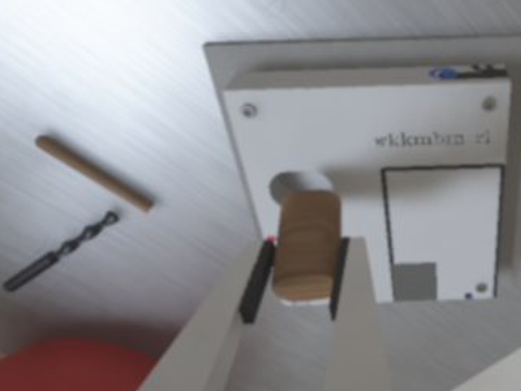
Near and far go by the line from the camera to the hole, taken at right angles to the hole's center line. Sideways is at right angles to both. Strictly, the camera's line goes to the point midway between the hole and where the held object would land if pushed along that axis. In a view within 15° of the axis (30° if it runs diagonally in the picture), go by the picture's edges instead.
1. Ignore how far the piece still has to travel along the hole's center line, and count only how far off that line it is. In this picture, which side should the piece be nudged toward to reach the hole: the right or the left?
It should be nudged toward the left.
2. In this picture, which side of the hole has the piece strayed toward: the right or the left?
It has strayed toward the right.
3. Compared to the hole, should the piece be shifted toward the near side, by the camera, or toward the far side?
Toward the far side, 2.8 mm.
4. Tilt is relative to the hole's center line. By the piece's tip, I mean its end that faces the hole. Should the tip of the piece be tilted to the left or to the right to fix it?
The tip should be tilted to the right.
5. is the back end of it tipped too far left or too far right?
right
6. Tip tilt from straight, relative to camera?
6° toward the camera.
